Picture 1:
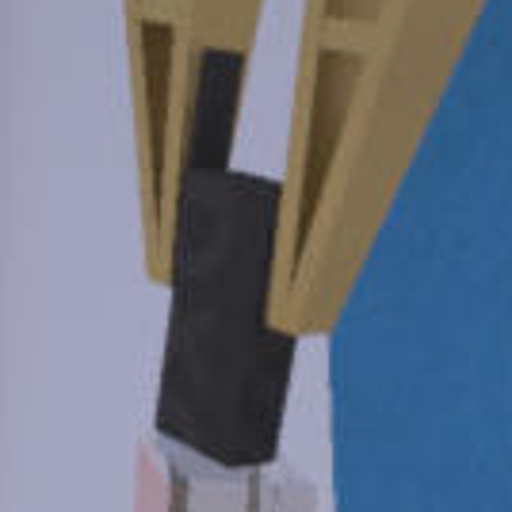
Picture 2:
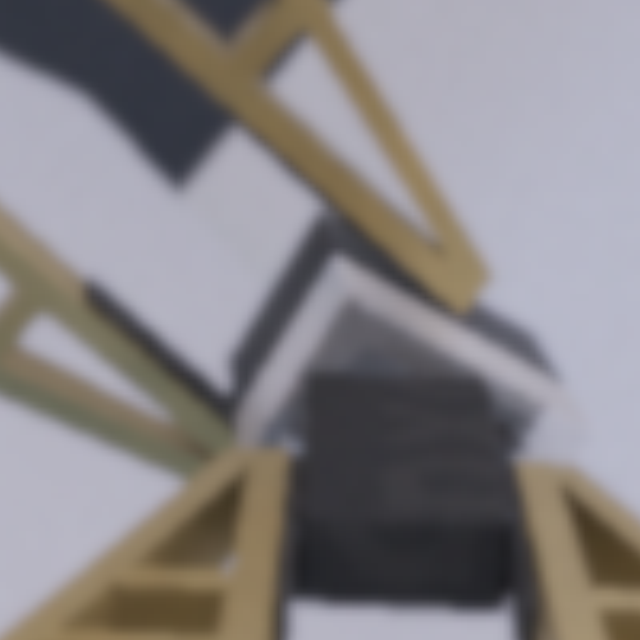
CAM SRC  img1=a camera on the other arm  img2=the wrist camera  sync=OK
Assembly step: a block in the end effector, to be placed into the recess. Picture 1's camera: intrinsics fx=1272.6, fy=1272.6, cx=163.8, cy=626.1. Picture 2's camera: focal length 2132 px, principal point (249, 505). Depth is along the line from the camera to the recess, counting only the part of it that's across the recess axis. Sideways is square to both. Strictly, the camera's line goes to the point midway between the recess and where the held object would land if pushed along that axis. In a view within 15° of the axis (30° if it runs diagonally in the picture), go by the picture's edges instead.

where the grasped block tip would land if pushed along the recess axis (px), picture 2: (394, 408)
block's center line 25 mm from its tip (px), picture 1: (249, 218)

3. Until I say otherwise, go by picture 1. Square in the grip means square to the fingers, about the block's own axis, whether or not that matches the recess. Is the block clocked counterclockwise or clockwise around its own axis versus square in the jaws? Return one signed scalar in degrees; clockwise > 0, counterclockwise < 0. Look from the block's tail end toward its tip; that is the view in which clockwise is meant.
0
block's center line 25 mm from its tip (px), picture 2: (401, 540)
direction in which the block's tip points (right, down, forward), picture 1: [-0.14, 0.89, 0.43]
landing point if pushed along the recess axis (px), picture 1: (211, 464)
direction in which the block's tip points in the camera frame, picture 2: [0.05, -0.37, 0.93]
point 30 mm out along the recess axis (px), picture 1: (242, 183)

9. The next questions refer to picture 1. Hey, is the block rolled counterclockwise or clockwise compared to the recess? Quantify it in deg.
counterclockwise, 29 degrees
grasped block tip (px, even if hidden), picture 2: (397, 416)

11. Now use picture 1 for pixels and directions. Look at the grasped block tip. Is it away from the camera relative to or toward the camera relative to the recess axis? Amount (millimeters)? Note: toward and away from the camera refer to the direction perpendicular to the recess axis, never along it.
toward, 3.9 mm

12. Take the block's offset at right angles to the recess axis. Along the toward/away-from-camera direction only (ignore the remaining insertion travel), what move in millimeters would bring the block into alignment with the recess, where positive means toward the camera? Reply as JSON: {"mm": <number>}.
{"mm": -3.9}
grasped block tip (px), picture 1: (212, 447)

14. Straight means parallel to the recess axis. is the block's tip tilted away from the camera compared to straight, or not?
yes

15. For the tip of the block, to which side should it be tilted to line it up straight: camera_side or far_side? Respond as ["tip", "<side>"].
["tip", "camera_side"]
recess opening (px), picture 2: (418, 450)
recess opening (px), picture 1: (222, 457)
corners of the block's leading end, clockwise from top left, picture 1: (157, 431), (197, 427), (270, 464), (230, 469)
